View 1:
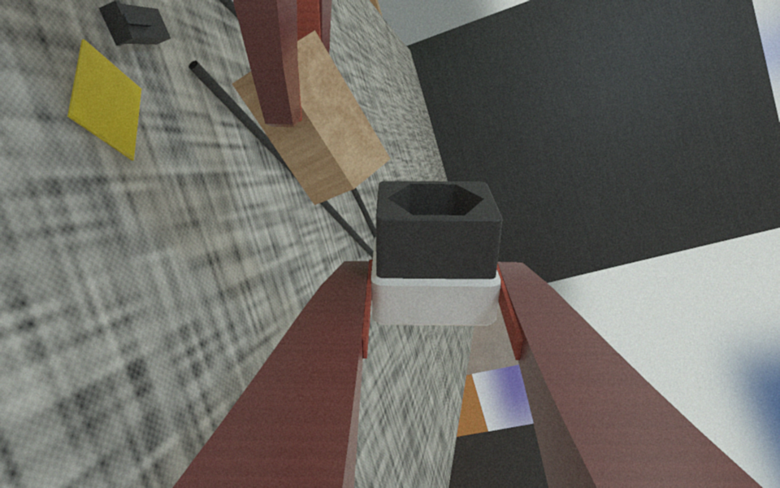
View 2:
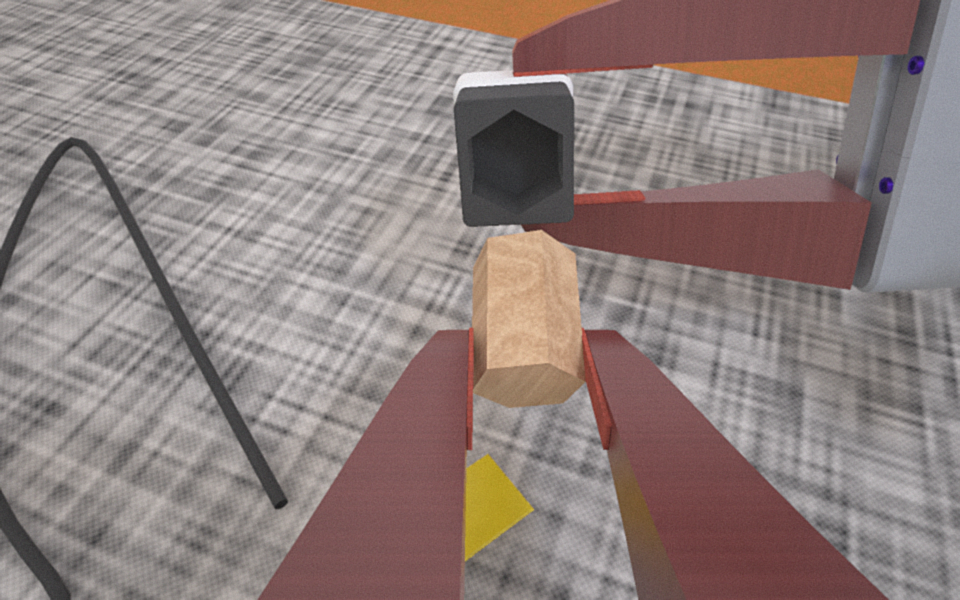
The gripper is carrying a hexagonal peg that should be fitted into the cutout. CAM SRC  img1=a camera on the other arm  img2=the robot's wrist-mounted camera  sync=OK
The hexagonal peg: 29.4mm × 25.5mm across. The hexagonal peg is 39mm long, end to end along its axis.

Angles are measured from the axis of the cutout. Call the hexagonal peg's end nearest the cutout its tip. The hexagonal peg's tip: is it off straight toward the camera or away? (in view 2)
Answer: Toward, by 30°.
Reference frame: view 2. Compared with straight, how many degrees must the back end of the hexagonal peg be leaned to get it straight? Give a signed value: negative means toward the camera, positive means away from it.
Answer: -30°
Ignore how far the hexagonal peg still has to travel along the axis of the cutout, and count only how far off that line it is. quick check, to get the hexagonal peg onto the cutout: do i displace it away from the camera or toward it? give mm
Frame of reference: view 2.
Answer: toward the camera, 25.8 mm
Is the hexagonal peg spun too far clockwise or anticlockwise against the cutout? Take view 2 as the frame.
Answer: clockwise
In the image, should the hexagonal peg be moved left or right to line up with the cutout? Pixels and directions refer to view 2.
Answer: Left
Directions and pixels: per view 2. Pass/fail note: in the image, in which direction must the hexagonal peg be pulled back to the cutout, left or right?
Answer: Left
